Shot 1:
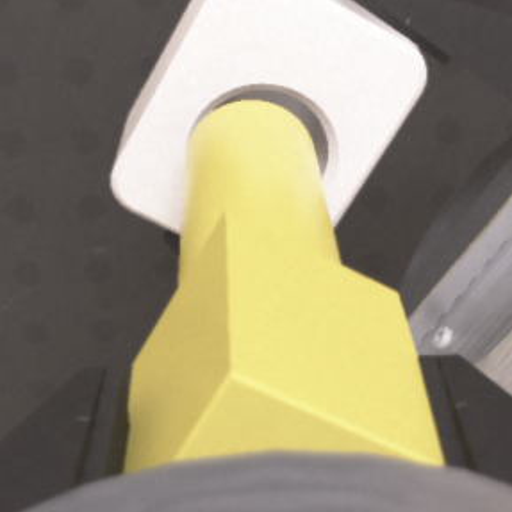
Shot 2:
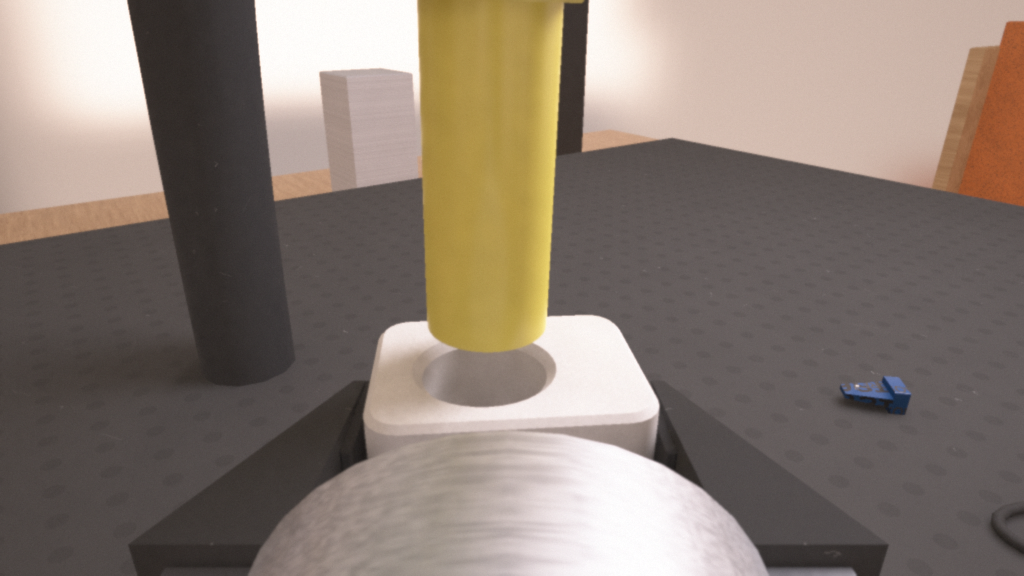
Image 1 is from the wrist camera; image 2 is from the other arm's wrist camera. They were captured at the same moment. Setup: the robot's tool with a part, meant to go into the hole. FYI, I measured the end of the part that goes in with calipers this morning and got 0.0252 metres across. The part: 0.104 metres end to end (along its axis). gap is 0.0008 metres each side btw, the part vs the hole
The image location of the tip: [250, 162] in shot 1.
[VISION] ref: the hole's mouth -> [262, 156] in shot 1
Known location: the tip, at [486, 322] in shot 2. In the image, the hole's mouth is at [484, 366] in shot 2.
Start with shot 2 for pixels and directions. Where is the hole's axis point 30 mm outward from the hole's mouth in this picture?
[482, 232]
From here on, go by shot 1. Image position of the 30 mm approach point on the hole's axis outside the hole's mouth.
[264, 220]
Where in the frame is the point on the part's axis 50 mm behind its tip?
[261, 285]
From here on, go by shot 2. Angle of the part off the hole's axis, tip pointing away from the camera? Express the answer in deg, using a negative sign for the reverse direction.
1
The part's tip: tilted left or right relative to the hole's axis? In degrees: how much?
Left, 1°
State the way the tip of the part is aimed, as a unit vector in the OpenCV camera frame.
[-0.02, 0.91, 0.42]
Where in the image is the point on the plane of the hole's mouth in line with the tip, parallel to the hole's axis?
[487, 359]
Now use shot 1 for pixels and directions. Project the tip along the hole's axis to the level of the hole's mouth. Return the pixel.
[250, 145]
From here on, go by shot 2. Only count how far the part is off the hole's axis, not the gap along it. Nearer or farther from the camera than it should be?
farther
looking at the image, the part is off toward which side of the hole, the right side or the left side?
the right side
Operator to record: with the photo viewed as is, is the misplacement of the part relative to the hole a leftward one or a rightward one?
Rightward
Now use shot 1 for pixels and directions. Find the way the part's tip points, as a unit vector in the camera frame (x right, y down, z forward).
[-0.08, -0.42, 0.90]
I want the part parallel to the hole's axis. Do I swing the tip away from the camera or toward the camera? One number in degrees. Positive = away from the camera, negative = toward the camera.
0
